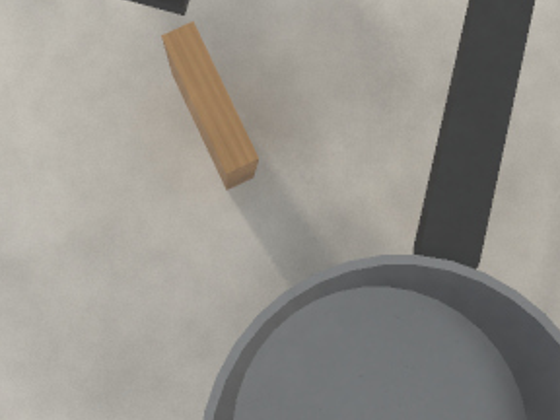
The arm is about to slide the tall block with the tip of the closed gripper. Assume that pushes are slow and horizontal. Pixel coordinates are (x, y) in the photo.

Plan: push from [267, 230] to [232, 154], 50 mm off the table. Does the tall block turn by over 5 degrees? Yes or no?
No
